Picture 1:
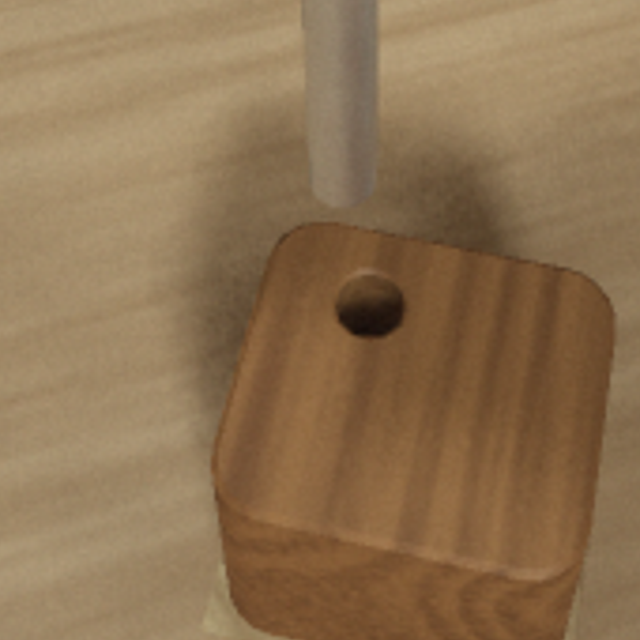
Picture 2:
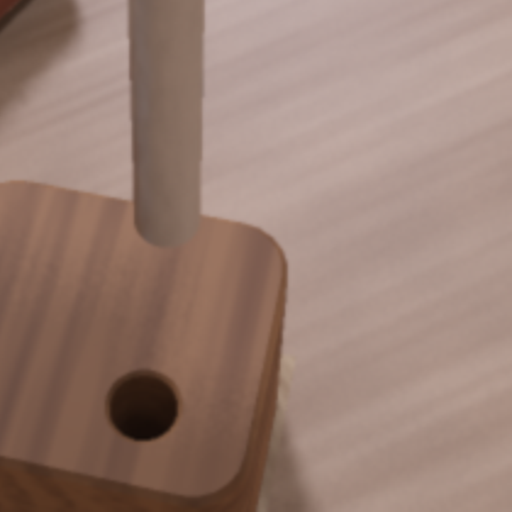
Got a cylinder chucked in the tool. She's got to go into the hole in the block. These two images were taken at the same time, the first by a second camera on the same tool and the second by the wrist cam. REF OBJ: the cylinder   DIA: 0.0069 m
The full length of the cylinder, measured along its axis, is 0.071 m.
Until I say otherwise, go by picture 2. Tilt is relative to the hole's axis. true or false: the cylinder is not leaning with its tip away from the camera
true
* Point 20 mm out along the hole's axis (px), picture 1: (371, 212)
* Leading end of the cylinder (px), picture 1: (343, 179)
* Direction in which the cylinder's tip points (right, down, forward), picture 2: [-0.01, 0.73, 0.69]
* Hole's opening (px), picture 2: (143, 406)
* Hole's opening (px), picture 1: (370, 303)

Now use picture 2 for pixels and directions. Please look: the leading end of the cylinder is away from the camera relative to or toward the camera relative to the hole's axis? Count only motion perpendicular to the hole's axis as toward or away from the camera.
Away
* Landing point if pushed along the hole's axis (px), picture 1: (344, 336)

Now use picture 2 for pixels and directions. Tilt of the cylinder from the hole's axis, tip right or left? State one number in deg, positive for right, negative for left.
0
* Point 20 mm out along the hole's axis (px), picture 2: (140, 321)
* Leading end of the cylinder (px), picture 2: (167, 221)
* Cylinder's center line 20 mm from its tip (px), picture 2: (166, 100)
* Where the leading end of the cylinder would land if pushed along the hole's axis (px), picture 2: (169, 372)
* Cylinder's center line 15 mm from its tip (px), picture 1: (341, 98)

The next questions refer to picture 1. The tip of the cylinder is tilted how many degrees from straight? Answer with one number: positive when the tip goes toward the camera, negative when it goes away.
-2°
